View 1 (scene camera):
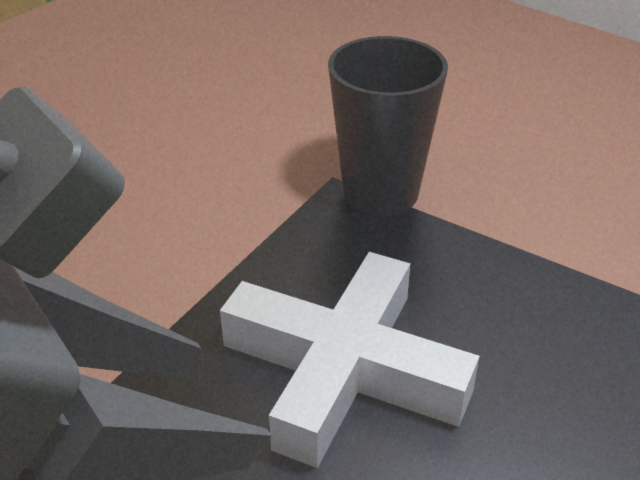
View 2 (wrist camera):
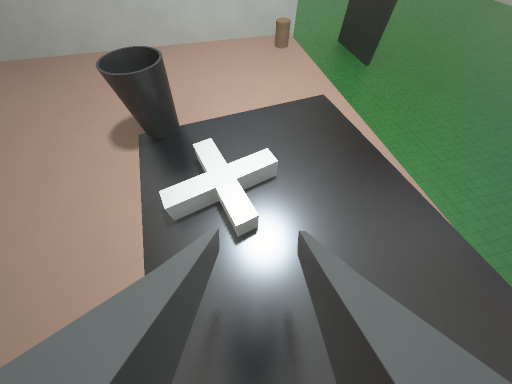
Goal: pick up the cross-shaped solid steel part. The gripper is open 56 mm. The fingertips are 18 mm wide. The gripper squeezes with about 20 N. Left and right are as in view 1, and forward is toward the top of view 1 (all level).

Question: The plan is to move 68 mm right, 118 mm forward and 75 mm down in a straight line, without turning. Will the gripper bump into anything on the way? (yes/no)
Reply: yes
